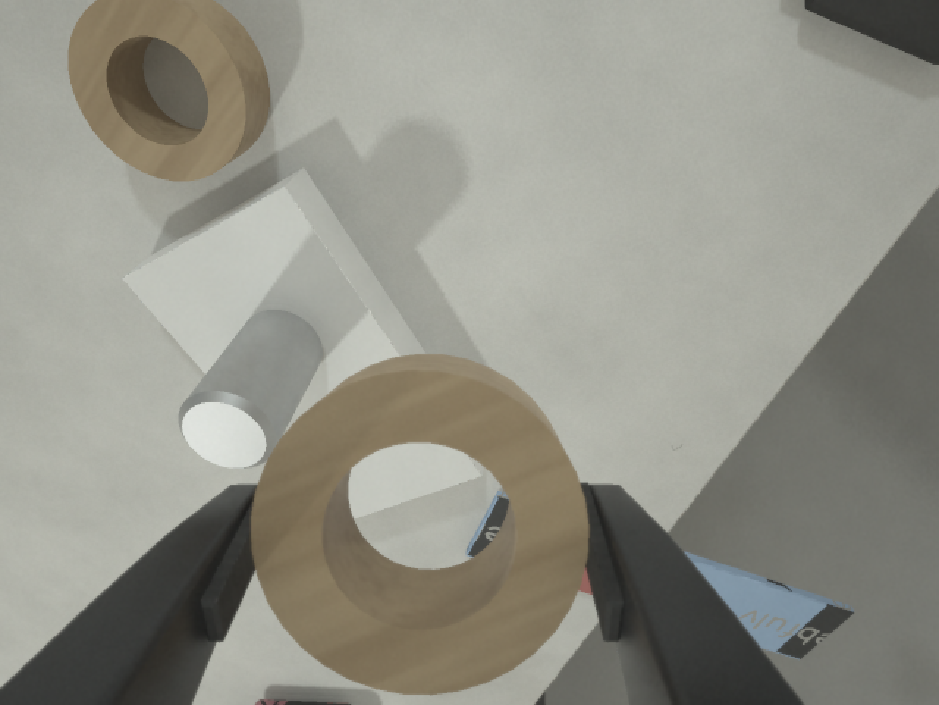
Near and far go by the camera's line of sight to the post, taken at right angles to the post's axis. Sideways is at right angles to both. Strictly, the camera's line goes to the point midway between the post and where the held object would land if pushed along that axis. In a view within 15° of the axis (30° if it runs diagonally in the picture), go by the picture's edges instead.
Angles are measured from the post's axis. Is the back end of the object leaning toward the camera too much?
Yes
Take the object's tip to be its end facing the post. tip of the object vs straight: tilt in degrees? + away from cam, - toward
+25°
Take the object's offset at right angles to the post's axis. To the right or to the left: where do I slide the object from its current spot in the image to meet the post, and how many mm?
To the left, 41 mm
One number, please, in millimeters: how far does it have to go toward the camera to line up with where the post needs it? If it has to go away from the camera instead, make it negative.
-53 mm
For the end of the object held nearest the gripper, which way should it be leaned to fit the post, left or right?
right
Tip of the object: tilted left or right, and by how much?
Right by 7°
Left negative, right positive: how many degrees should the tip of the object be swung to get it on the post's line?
-7°
